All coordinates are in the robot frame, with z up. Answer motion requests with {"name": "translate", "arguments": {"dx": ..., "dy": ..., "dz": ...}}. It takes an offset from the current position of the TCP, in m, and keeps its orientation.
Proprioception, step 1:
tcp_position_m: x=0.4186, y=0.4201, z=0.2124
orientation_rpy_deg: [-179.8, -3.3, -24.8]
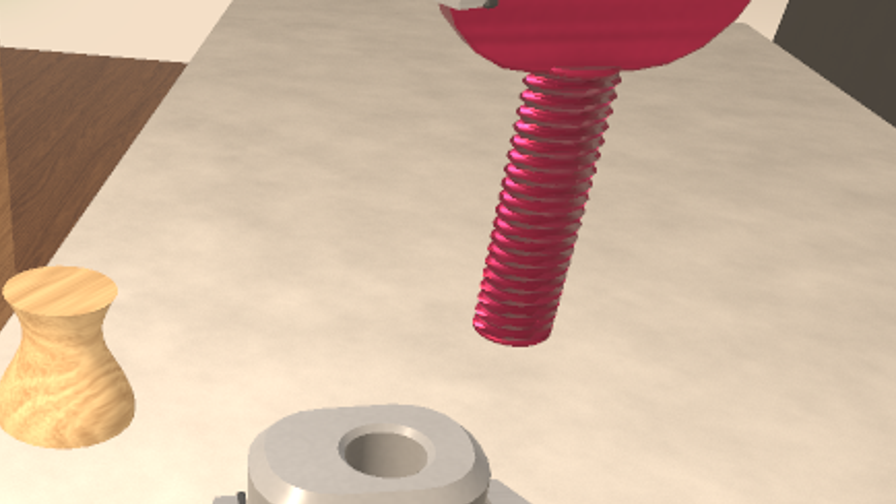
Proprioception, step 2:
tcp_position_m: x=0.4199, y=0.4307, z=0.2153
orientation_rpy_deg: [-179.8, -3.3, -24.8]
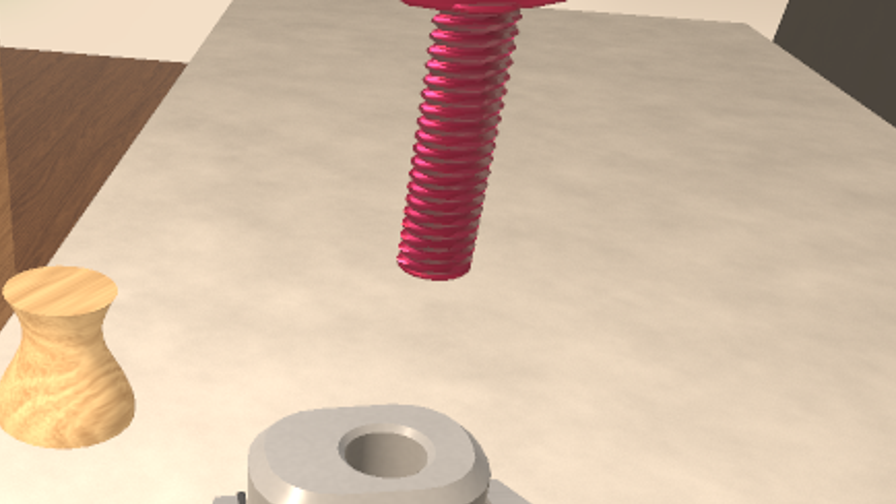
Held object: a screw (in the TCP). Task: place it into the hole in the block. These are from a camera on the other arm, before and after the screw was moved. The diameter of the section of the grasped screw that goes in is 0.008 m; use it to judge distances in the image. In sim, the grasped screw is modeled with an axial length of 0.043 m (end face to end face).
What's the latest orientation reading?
[-179.8, -3.3, -24.8]

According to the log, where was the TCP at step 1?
x=0.4186, y=0.4201, z=0.2124
